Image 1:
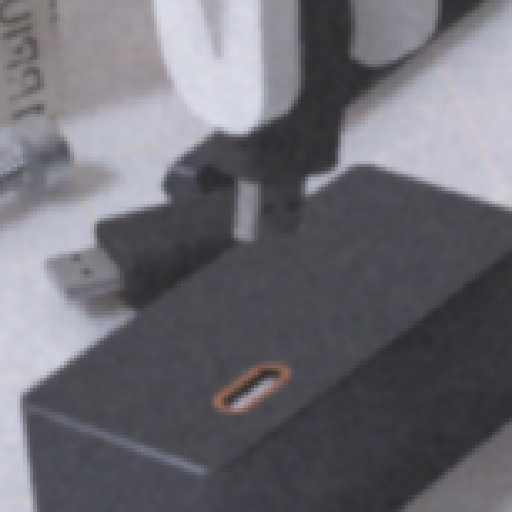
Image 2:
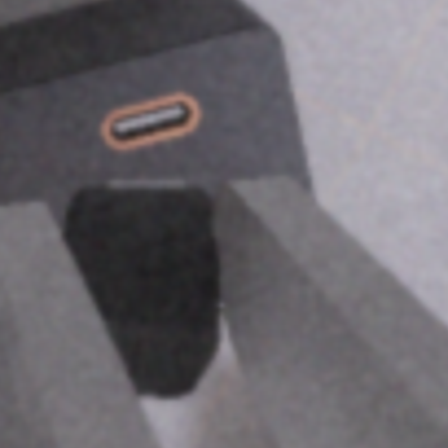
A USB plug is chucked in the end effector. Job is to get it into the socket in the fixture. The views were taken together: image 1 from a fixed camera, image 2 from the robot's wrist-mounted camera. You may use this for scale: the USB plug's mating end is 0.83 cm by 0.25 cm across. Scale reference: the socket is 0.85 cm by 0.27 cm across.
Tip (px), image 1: [268, 234]
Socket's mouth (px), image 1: [252, 388]
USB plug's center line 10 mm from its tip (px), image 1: [278, 139]
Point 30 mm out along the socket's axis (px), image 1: [227, 129]
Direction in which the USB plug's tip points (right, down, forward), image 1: [-0.17, 0.91, 0.37]
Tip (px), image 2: [146, 191]
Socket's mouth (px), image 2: [151, 121]
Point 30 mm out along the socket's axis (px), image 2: [236, 248]
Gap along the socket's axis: 16.1 mm
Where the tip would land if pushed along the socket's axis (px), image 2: [109, 129]
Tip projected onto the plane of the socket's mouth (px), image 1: [280, 370]
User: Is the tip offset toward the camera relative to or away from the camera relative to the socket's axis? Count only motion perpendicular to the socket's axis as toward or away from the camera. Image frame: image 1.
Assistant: Away
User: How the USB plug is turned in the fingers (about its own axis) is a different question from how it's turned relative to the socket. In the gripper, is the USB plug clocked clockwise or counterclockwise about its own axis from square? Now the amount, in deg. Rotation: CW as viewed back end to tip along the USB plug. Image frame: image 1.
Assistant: 0°
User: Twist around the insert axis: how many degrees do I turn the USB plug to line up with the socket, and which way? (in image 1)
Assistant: 9°, counterclockwise
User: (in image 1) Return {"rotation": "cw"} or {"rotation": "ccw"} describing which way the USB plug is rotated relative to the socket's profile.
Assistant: {"rotation": "cw"}
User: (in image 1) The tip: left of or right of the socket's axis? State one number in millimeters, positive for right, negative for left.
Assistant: 3.0
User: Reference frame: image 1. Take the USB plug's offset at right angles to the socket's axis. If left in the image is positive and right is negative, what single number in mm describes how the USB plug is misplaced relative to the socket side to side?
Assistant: -3.0 mm
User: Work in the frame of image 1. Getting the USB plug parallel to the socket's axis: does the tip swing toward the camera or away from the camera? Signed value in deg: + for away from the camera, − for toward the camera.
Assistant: 11
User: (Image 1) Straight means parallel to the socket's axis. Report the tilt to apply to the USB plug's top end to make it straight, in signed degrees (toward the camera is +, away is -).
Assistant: +11°
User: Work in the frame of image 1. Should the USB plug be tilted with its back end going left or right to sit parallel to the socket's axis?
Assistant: Left
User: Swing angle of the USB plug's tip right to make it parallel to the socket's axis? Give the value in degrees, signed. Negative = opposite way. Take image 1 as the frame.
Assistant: 11
